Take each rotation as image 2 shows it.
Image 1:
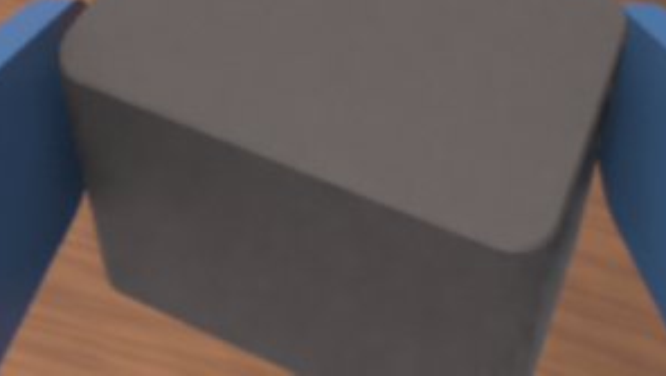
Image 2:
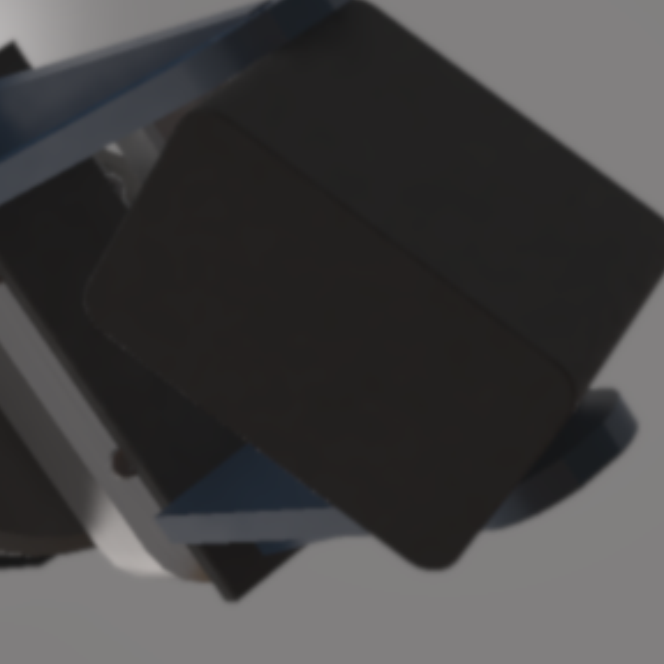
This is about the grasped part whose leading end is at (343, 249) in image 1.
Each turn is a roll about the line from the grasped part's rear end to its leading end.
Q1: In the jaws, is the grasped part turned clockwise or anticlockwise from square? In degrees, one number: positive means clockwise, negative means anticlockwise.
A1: -24
